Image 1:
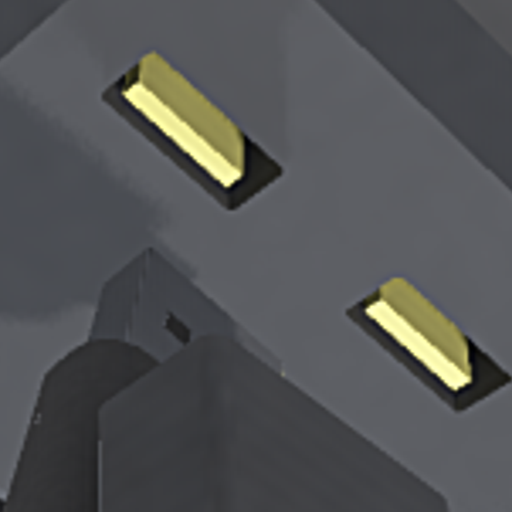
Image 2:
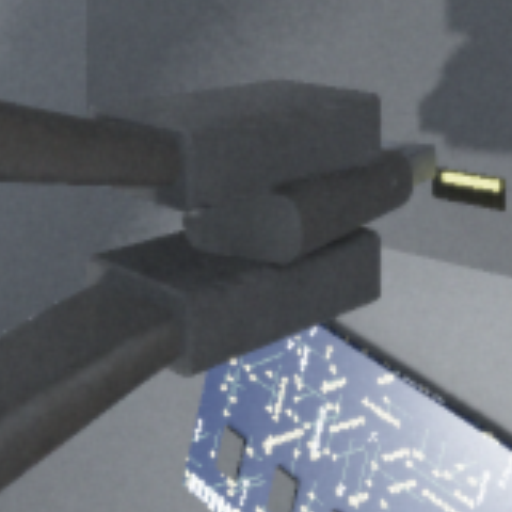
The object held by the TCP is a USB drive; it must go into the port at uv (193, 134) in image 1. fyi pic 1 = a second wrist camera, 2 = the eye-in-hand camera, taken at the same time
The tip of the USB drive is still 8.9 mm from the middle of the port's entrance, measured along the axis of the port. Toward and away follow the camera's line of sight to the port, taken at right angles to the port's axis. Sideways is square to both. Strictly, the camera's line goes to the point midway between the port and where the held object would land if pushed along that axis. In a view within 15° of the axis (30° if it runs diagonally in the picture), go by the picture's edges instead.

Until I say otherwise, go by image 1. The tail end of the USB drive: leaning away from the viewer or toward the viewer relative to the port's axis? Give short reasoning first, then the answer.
If it were straight, the USB drive would be seen about 39° from end-on
It's seen about 35° from end-on
Its tail end leans 39 - 35 = 4° toward the viewer, so its leading end points away from the viewer
=> toward
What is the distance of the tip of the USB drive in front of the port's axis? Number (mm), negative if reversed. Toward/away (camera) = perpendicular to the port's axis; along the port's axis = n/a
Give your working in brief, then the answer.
Image 1: leading end at (194, 323), port at (193, 134)
Image 2: leading end at (399, 156), port at (468, 188)
Let g be the gap along the axis, d the offset away from image 1's camera, and s the offset to the right in image 1
s ≈ 0.9 mm
In image 1 it looks 11.8 mm out along the axis: 0.55 g + 0.83 d - 0.01 s = 11.8
In image 2 it looks -7.7 mm across the axis (down is positive): -0.96 d + 0.28 s = -7.7
Solving: g = 9.0 mm, d = 8.3 mm
=> -8.3
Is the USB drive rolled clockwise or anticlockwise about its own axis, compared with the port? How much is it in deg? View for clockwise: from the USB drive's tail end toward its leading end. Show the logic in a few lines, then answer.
Across its leading end, its midline runs from (125, 263) to (261, 381)
Matched to the port, that would run from (128, 261) to (257, 383)
So it's rolled about 3° anticlockwise
=> 3 deg anticlockwise
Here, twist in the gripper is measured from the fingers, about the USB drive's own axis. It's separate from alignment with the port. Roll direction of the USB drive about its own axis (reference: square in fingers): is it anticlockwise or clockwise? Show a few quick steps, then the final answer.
Across its leading end, its midline runs from (125, 263) to (261, 381)
Square in the fingers, that would run from (128, 261) to (257, 383)
So it's rolled about 3° anticlockwise
=> anticlockwise
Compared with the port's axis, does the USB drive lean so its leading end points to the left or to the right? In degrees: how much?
5 deg right
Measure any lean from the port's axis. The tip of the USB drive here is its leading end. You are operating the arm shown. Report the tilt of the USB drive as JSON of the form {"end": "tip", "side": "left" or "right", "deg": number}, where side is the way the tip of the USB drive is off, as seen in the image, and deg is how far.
{"end": "tip", "side": "right", "deg": 5}
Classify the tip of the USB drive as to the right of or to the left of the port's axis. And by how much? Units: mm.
0.9 mm right
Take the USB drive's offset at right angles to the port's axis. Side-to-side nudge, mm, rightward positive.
-0.9 mm
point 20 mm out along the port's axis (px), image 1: (177, 333)
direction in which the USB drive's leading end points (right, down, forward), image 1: [0.21, -0.61, 0.76]
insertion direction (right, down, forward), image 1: [0.13, -0.67, 0.73]
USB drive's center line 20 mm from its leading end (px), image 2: (328, 186)
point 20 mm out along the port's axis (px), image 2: (393, 218)
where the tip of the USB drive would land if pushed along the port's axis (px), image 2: (431, 146)
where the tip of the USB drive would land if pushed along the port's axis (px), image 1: (200, 239)
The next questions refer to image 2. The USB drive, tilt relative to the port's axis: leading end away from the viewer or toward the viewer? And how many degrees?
6 deg away
